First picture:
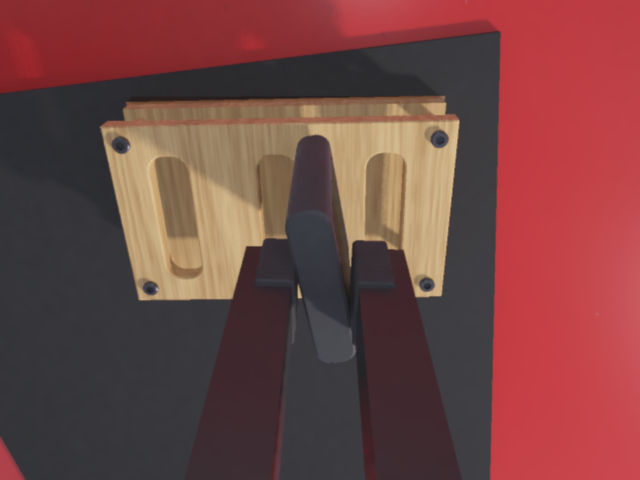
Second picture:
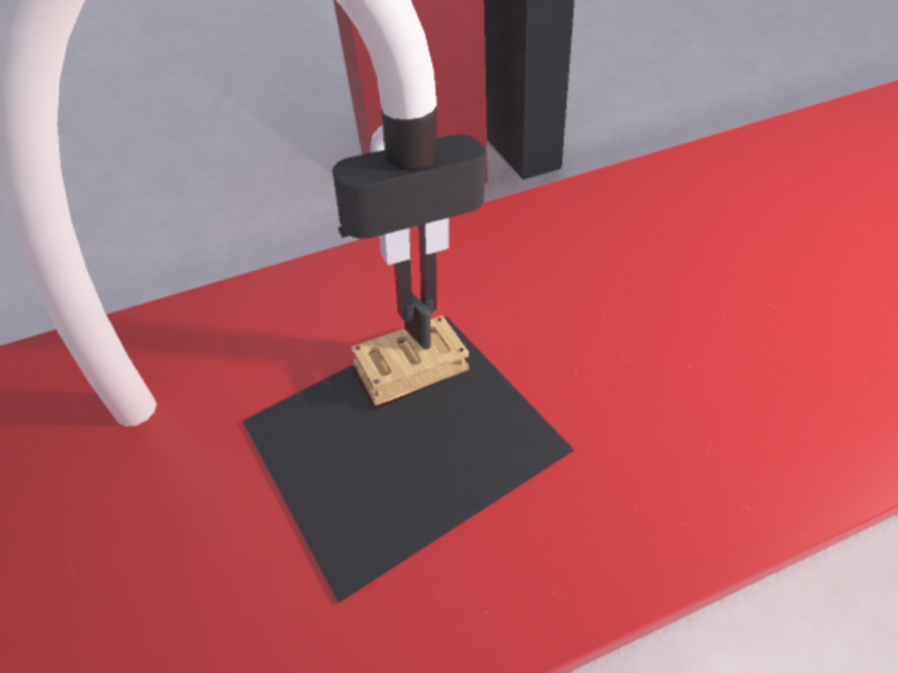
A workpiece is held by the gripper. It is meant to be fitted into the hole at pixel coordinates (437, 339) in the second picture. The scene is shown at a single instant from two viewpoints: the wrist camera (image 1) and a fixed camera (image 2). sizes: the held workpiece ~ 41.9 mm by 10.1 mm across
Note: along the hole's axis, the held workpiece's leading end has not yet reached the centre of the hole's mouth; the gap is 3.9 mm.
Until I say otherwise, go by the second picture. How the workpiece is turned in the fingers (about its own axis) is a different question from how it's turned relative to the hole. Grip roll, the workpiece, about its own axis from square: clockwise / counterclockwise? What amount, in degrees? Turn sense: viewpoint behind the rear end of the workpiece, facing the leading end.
Counterclockwise, 12°

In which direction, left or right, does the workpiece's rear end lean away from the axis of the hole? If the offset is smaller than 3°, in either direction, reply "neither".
neither

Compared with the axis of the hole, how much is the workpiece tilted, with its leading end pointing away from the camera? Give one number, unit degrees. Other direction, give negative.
0

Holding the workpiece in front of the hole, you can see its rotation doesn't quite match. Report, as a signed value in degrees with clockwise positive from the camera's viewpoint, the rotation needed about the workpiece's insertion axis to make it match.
+9 degrees

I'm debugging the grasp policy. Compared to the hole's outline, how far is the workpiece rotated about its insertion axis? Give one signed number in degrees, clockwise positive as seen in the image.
-9°
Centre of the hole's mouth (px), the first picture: (383, 217)
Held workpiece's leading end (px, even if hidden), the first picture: (323, 198)
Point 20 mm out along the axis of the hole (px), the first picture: (390, 248)
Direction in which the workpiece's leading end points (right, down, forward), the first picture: [0.01, -0.48, 0.88]
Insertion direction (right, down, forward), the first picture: [0.01, -0.48, 0.88]
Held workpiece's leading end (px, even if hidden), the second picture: (417, 337)
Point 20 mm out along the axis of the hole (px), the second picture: (437, 326)
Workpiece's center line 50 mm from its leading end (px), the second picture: (416, 303)
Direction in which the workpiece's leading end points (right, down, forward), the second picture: [-0.01, 0.70, 0.72]
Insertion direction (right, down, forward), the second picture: [0.00, 0.70, 0.71]
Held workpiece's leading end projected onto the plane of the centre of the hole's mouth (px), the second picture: (417, 340)
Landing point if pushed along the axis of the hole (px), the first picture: (323, 193)

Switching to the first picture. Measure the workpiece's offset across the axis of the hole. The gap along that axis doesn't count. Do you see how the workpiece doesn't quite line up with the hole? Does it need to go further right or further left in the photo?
It needs to go further right.
